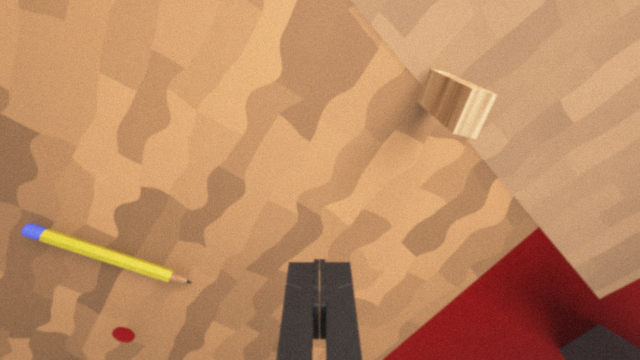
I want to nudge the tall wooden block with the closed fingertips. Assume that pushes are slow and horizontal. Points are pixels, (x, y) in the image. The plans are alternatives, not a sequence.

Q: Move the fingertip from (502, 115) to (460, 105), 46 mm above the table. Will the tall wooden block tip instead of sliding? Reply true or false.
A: true

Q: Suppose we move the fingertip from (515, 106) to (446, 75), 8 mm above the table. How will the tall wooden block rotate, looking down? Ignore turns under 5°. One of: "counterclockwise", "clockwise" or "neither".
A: counterclockwise
